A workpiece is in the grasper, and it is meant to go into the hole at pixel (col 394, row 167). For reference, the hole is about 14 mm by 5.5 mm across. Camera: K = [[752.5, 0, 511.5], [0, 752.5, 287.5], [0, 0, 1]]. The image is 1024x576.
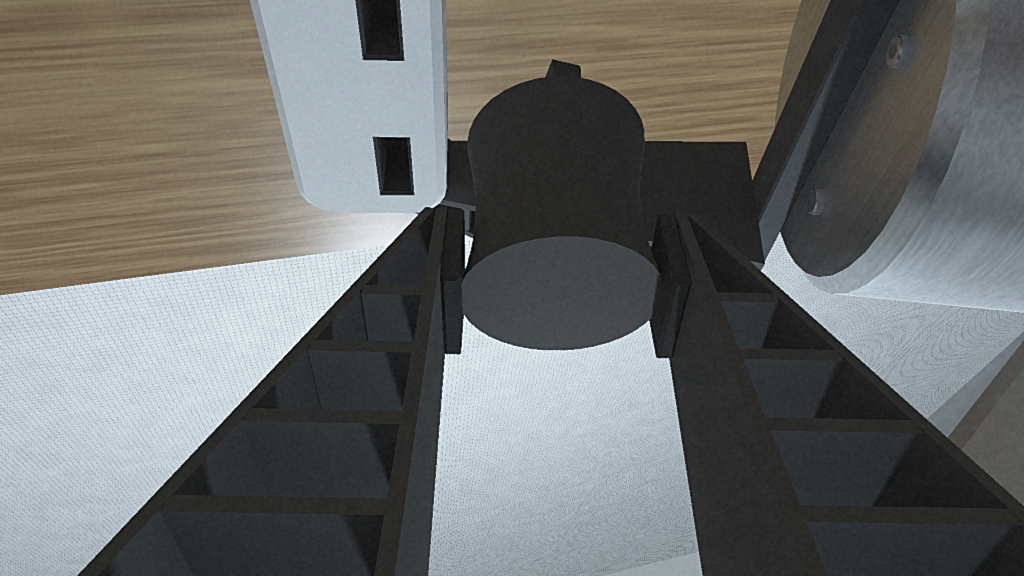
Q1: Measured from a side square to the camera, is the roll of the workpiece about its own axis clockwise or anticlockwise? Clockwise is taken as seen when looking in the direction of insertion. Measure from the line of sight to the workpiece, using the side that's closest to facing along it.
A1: clockwise

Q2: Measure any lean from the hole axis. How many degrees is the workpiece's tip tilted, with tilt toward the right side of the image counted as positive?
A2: 2°

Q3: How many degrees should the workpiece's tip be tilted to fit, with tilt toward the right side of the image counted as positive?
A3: -2°

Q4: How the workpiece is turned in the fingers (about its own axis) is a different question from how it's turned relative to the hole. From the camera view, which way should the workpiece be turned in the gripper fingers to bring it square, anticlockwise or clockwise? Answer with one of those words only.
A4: anticlockwise

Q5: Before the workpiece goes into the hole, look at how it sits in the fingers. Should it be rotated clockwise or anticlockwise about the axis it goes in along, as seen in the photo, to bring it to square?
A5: It should be rotated anticlockwise.

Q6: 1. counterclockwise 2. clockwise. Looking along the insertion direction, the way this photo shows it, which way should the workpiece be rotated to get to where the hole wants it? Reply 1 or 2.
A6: 1

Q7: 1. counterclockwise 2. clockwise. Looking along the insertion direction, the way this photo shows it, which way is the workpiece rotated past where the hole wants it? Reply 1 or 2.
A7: 2

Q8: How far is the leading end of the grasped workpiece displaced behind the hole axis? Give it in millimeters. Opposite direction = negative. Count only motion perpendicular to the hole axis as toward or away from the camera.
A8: -20

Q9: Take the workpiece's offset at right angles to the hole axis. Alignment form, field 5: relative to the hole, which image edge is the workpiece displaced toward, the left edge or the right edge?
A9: Right edge

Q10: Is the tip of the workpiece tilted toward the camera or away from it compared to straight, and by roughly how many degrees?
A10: Toward the camera, 3°

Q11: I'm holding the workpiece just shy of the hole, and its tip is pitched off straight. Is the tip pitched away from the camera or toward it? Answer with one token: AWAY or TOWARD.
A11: TOWARD

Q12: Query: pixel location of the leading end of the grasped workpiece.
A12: (553, 91)

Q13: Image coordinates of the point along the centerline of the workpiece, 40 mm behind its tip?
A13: (560, 290)

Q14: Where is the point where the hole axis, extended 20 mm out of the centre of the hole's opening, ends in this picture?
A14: (387, 249)

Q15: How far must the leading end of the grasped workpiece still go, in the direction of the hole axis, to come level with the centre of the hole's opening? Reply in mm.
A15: 2 mm

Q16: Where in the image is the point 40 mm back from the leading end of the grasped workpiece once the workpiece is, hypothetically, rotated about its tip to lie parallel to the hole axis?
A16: (573, 281)

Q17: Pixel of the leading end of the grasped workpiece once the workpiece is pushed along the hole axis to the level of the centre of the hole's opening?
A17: (552, 84)
